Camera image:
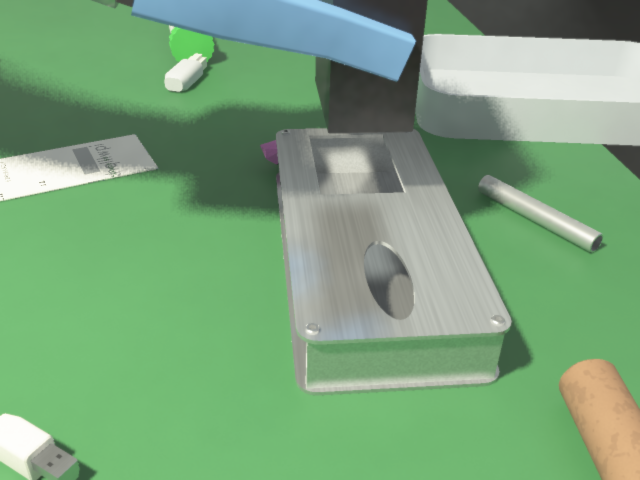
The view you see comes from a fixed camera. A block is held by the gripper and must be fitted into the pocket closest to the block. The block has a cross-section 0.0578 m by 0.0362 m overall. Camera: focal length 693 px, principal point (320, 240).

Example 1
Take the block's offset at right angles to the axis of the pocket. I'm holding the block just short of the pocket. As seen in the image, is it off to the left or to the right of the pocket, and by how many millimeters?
To the right, 1.3 mm

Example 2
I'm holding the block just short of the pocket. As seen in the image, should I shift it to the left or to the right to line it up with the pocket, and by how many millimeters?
To the left, 1.3 mm

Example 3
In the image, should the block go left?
Yes

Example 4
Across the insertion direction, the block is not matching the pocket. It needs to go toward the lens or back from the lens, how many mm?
Back from the lens, 11.5 mm.

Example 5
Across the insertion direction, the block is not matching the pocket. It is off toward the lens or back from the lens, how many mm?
Toward the lens, 11.5 mm.
